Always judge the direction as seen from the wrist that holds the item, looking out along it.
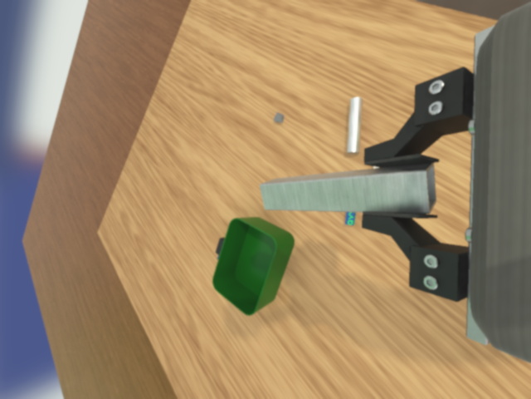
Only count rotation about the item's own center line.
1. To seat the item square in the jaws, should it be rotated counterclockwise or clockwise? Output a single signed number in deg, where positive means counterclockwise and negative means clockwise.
-19
